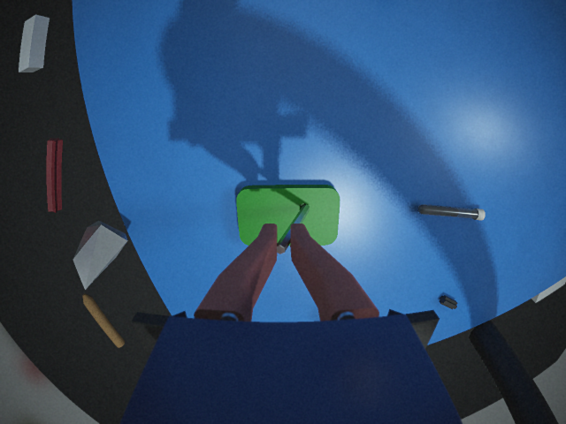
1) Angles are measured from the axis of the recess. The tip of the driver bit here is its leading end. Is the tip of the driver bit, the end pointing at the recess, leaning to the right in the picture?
Yes
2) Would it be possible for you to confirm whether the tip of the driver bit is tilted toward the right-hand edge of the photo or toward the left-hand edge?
It is tilted toward the right-hand edge.
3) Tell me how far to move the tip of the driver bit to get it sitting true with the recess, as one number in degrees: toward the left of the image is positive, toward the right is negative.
17°
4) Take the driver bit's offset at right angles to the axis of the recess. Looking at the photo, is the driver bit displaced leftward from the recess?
No
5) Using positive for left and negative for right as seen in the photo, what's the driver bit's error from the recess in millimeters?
-2.0 mm
